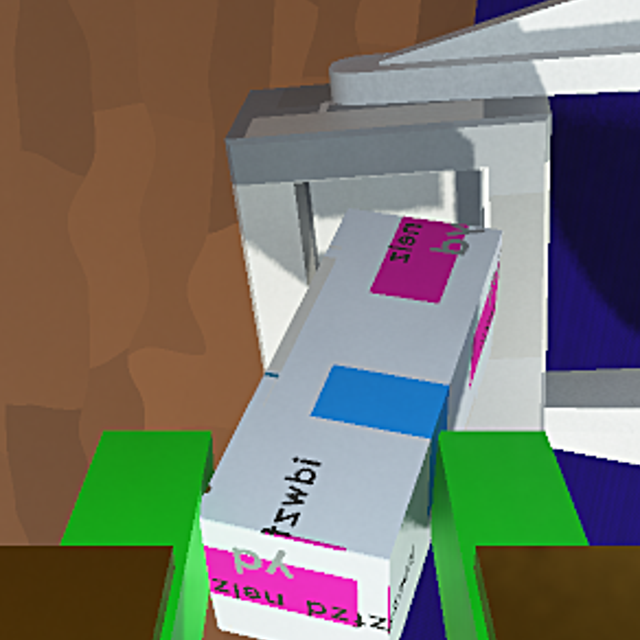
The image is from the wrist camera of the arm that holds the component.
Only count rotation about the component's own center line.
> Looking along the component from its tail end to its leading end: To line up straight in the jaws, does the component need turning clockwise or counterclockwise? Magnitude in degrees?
clockwise, 3°
